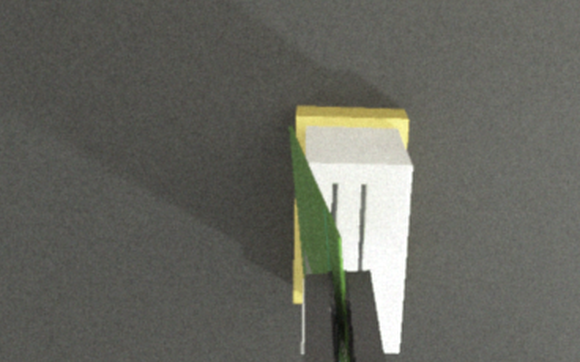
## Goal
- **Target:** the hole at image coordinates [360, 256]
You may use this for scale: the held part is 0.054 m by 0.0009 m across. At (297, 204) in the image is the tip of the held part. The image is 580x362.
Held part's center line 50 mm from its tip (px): (322, 272)
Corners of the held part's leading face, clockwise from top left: (289, 130), (292, 129), (305, 272), (302, 272)
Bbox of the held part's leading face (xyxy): [289, 129, 305, 272]
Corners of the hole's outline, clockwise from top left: (360, 185), (366, 185), (359, 321), (354, 321)
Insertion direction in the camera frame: [-0.09, -0.38, 0.92]
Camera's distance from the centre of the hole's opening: 27.8 cm
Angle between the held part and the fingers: 8 deg
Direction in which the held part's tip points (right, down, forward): [-0.23, -0.38, 0.90]
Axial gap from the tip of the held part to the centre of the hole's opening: 12 mm
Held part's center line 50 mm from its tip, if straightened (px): (295, 273)
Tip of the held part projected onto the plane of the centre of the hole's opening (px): (298, 191)
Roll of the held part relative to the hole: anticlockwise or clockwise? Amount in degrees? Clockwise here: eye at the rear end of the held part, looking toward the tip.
Anticlockwise, 6 deg
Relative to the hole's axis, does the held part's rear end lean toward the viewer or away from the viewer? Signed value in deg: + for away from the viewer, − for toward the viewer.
1
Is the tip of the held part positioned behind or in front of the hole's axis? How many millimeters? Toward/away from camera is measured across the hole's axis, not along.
In front, 26 mm
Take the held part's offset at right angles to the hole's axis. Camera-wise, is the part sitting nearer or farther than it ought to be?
nearer
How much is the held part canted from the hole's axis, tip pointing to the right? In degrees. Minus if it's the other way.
-8
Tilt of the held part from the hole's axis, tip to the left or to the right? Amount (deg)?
Left, 8 deg
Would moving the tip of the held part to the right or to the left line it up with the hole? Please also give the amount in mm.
Right, 20 mm
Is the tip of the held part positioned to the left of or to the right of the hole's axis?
Left
